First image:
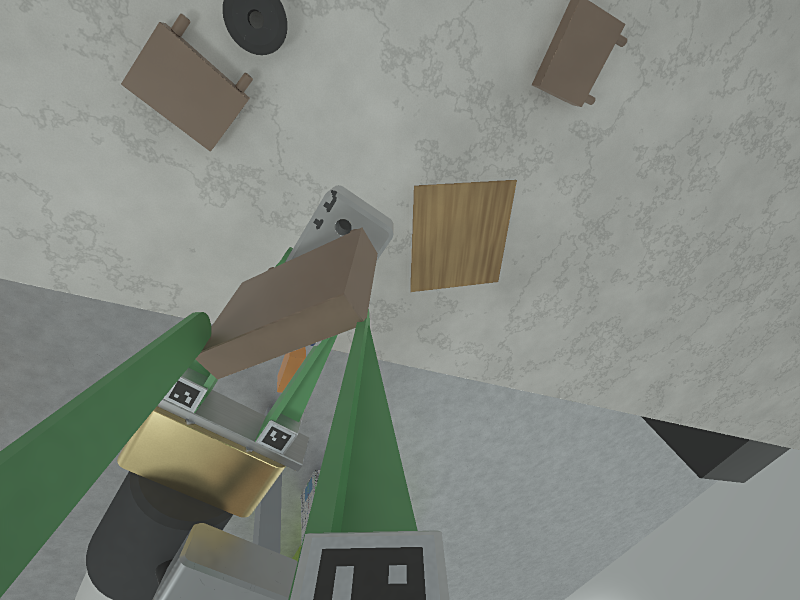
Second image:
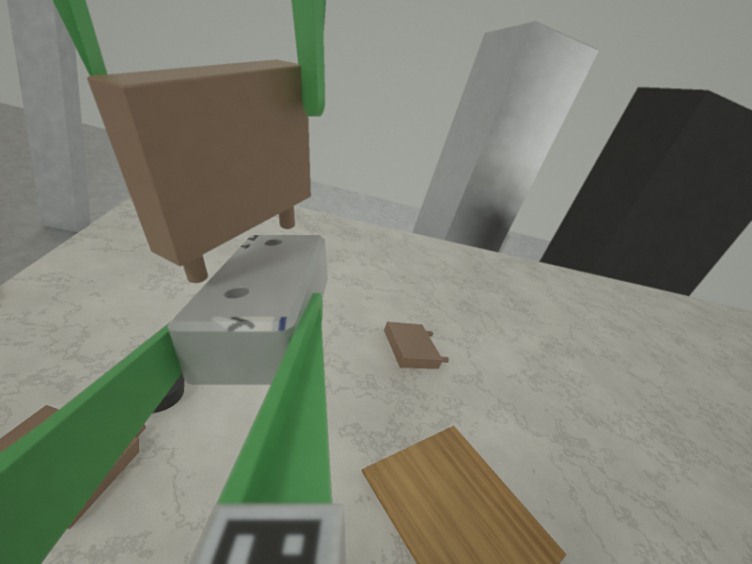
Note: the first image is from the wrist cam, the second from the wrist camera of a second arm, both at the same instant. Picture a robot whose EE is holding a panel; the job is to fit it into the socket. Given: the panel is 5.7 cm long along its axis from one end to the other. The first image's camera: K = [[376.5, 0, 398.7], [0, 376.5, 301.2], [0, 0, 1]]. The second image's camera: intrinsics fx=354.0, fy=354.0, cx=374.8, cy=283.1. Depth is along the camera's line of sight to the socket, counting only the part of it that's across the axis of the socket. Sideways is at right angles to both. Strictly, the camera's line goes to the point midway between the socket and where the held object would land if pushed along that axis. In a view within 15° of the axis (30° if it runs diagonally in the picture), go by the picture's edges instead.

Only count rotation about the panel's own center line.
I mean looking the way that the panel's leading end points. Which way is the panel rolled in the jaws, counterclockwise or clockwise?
Counterclockwise
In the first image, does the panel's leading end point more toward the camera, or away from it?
Away
